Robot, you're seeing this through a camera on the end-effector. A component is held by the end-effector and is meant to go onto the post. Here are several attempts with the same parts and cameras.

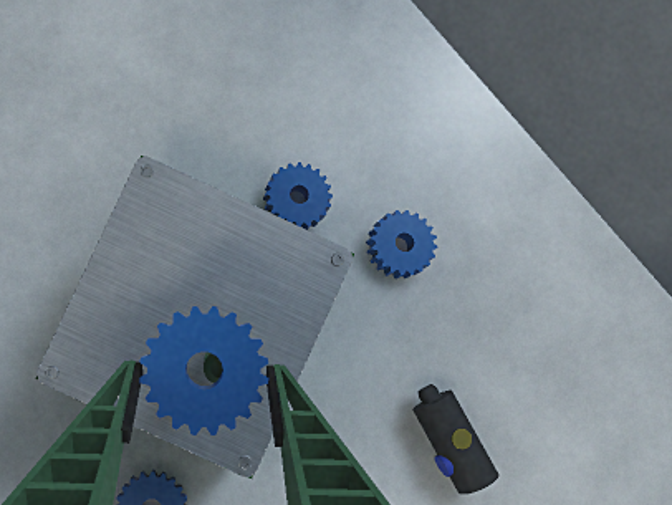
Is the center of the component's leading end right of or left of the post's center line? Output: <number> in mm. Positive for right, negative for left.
-4.3
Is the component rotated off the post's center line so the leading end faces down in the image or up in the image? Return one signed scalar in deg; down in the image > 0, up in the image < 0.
0.0
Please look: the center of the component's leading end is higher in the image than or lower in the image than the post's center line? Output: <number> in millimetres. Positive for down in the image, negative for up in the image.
-0.1
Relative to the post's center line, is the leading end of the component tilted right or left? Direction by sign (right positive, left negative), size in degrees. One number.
0.0
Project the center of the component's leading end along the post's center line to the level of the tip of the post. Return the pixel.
(204, 368)
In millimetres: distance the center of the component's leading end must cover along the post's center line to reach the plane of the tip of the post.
Unclear when looking along the axis: probably 0 to 5 mm. A side view would settle it.

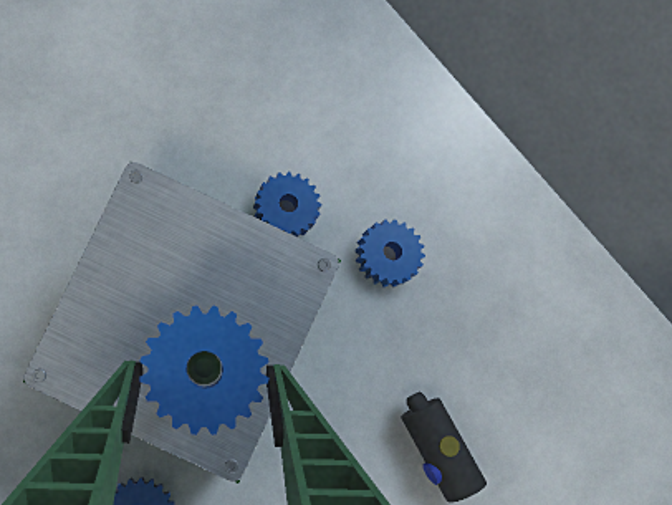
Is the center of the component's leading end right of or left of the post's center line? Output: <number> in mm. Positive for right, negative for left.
0.1
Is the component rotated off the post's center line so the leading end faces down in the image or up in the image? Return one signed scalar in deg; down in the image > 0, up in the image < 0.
0.0
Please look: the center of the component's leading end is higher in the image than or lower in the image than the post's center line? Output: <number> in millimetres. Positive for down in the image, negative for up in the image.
0.1
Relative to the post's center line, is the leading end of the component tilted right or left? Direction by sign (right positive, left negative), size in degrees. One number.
-0.2
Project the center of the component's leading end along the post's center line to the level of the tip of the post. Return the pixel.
(204, 368)
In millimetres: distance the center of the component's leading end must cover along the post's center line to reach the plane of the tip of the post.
Unclear when looking along the axis: probably 0 to 6 mm. A side view would settle it.
